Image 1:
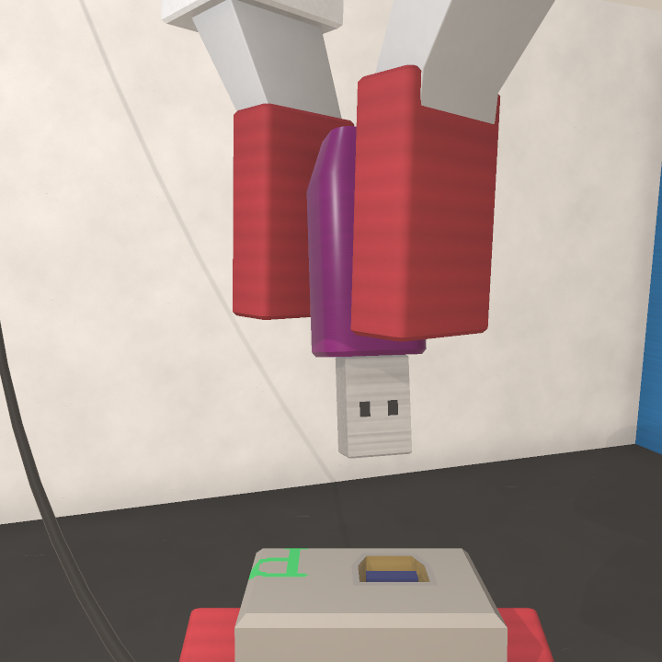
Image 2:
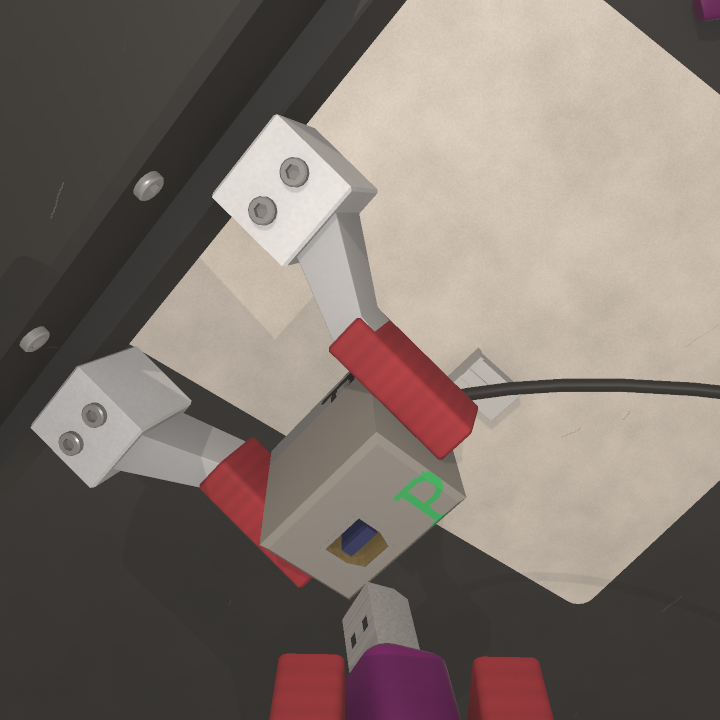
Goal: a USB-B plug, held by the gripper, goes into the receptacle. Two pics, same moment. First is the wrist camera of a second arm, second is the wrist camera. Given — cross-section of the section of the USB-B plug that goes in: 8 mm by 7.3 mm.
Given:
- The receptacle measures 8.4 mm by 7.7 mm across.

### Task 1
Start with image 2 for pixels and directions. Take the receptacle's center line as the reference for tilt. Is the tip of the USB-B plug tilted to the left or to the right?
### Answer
The tip is tilted to the left.

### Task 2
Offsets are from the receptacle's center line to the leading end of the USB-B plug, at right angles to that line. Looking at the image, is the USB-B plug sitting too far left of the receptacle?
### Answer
No

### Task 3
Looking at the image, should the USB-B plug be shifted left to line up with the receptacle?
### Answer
Yes

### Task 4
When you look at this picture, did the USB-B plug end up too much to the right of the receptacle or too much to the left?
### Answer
right

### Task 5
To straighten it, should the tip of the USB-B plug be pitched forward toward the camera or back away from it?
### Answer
The tip should be pitched back away from the camera.

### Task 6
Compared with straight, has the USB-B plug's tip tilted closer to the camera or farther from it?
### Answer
Closer to the camera.

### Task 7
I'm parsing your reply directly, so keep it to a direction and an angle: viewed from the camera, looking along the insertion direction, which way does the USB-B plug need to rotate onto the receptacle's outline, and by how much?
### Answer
clockwise 15°

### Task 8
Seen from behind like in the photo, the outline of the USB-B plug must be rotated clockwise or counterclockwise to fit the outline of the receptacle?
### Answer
clockwise

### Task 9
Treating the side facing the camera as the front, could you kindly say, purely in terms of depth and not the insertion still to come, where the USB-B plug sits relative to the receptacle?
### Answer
In front of it

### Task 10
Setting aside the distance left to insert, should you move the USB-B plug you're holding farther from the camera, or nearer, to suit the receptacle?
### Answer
Farther

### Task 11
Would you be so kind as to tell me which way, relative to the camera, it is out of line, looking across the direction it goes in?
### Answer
Toward the camera
